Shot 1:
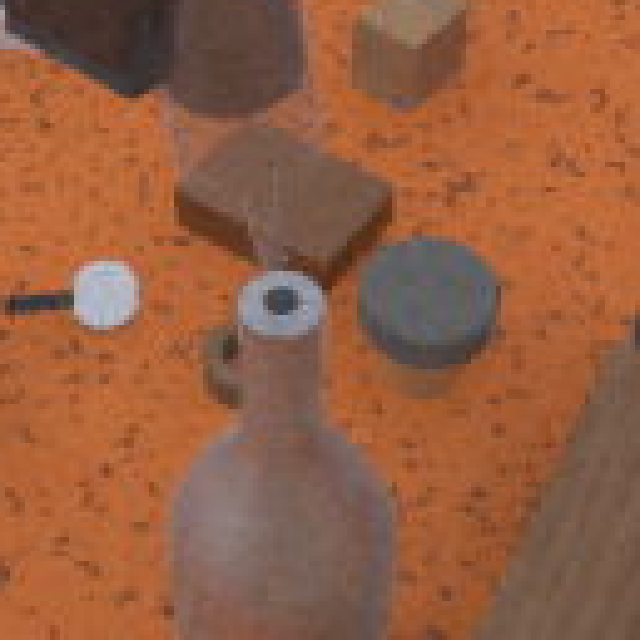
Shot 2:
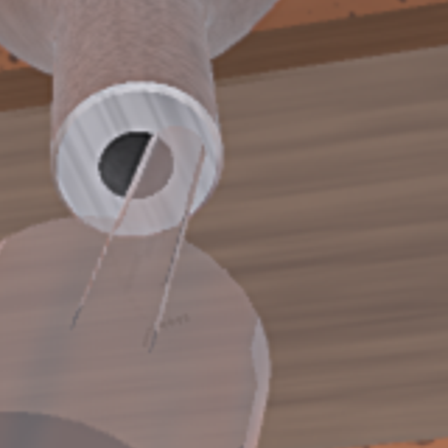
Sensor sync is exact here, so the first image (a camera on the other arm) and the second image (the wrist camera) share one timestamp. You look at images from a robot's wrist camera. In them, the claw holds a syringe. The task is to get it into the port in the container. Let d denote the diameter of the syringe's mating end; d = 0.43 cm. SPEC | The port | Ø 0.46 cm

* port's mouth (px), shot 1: (281, 301)
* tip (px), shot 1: (272, 259)
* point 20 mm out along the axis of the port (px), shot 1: (282, 187)
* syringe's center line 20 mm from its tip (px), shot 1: (253, 164)
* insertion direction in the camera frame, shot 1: [-0.01, 0.50, 0.86]
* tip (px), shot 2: (176, 152)
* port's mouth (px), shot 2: (136, 165)
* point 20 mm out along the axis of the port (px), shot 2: (144, 337)
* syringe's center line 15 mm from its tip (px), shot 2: (131, 280)
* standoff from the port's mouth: 3.9 mm
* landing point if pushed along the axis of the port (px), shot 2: (173, 123)
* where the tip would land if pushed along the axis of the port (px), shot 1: (272, 280)
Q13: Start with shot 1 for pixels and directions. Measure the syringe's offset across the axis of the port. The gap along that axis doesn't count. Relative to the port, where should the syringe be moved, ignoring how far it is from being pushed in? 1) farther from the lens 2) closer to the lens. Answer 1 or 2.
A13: 2
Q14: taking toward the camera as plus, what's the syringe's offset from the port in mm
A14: -3.3 mm
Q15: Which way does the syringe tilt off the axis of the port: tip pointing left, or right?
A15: right
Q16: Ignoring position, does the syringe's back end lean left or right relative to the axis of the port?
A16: left
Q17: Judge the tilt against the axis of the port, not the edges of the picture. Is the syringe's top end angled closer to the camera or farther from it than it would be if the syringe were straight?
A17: It's angled closer to the camera.
